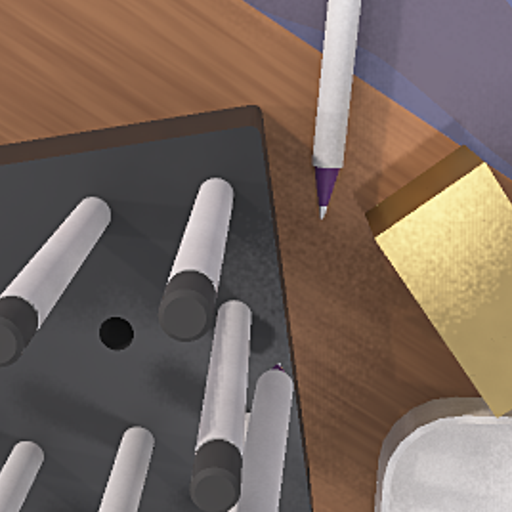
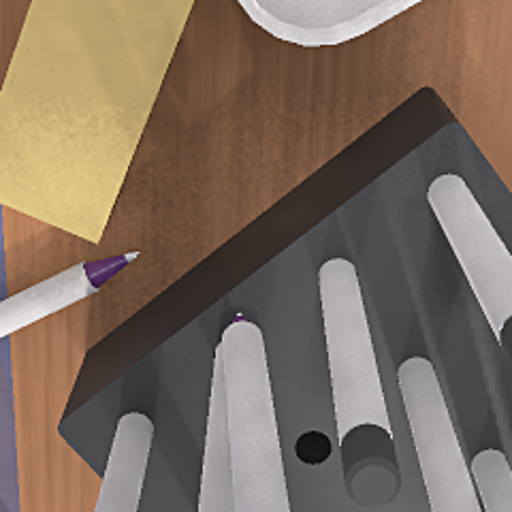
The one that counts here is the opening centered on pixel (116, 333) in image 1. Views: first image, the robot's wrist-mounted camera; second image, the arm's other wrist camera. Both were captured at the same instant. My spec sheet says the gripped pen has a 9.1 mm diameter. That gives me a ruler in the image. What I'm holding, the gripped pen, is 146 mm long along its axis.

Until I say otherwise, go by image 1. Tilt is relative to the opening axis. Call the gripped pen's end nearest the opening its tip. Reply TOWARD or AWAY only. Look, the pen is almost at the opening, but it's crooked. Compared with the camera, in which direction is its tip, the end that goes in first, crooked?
TOWARD

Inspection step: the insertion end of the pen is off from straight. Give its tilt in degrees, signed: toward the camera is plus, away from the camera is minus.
3°

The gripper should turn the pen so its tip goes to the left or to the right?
So the tip goes to the left.

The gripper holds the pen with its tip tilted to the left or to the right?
The tip is tilted to the right.

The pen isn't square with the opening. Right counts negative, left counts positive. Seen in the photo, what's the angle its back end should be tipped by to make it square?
-3°

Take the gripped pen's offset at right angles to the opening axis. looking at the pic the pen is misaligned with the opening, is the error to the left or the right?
to the right
